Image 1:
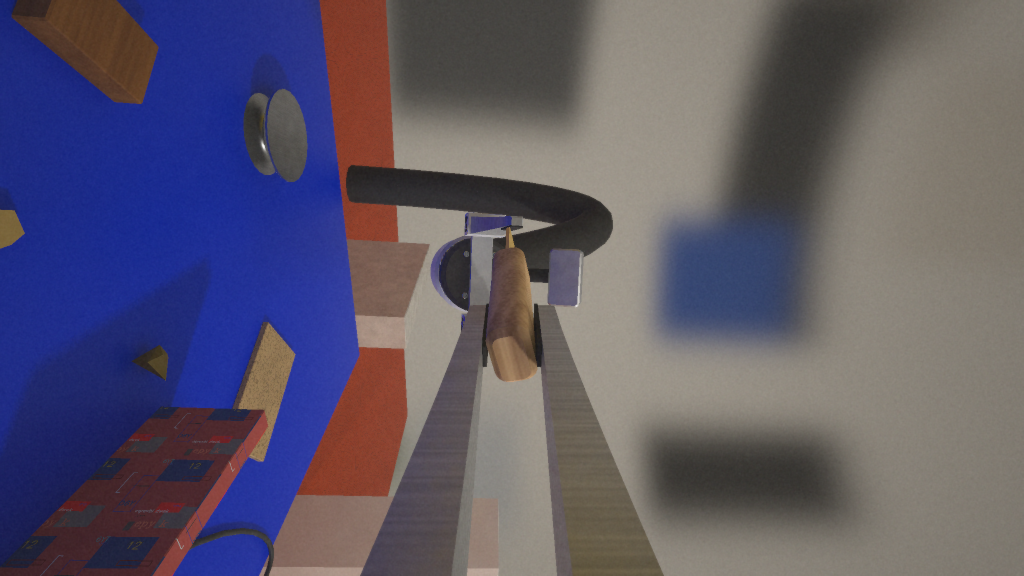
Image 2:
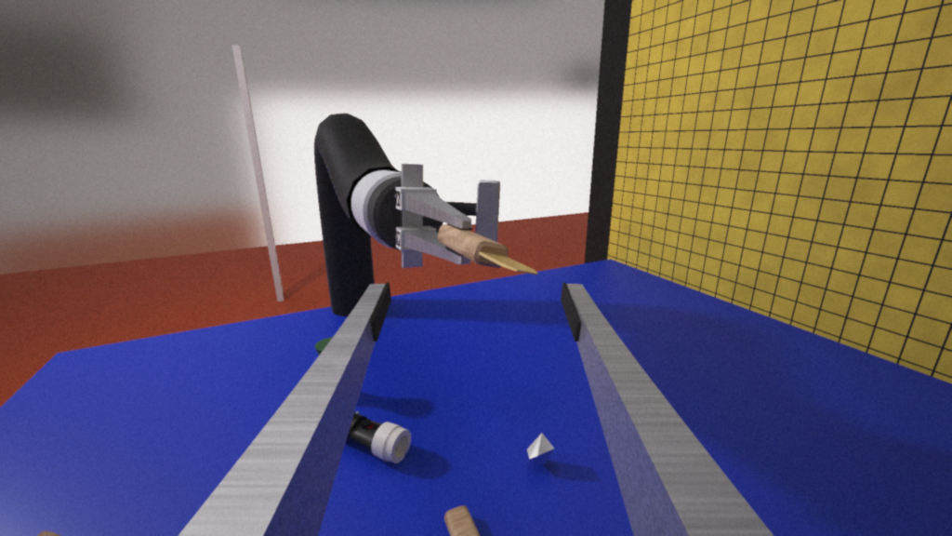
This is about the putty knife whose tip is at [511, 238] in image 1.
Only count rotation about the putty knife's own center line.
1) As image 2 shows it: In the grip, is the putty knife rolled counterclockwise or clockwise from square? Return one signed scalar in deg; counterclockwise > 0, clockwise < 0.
-12.8
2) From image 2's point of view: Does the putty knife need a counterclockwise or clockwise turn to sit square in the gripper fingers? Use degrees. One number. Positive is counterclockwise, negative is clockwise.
12.8
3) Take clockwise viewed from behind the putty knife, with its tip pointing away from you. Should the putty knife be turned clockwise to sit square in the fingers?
Yes
